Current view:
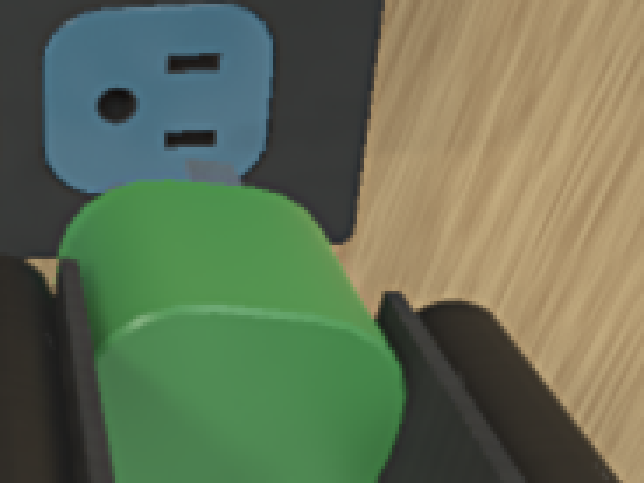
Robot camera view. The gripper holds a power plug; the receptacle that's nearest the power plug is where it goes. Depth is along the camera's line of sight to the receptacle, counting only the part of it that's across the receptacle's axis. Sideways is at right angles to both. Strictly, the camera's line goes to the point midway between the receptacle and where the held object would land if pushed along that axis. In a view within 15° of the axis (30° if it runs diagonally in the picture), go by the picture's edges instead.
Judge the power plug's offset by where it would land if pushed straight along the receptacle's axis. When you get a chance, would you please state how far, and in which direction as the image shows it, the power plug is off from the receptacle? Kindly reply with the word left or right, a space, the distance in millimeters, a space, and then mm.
left 4.5 mm

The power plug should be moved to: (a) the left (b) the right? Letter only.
b

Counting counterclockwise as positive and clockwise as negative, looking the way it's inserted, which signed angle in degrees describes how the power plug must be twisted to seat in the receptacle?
9°

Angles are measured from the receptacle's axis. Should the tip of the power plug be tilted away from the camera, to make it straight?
No

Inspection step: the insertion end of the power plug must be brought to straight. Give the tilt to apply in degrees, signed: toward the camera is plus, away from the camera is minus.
2°

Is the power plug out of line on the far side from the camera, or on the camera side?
On the far side from the camera, 7.3 mm.

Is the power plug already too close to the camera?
No
